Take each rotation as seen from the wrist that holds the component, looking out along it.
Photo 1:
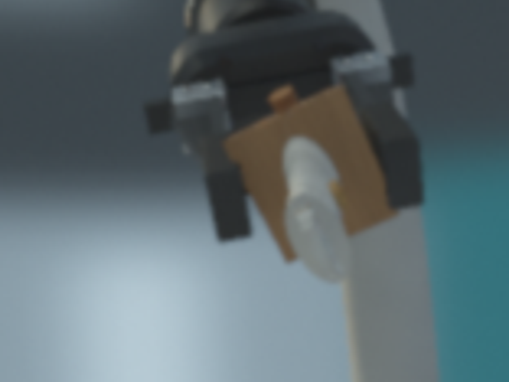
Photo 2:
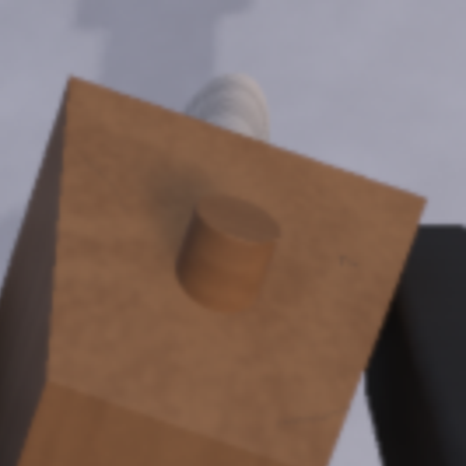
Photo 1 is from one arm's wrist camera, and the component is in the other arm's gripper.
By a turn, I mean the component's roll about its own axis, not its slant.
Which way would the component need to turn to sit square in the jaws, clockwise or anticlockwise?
Anticlockwise

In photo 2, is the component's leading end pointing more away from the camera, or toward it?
Away
